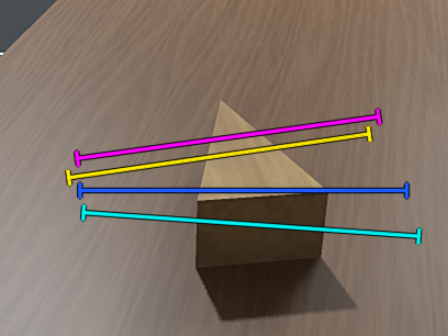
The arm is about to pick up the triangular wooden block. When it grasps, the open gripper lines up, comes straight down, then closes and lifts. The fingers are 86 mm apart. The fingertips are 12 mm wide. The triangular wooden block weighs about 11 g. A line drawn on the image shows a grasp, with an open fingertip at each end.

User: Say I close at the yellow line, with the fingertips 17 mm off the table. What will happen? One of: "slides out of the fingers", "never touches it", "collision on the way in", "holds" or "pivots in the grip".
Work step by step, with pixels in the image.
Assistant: Open fingertips: (68, 177) and (369, 133)
Way in: clear.
The fingers overlap it by 2 mm from their tips.
Width at the pads: 20 mm
Once gripped, the pads press on it about 15° from head-on.
Weight: about 11 g
Center of mass: (245, 192), 8 mm horizontally from the middle of where it's gripped
The pads can hold that.
Answer: holds
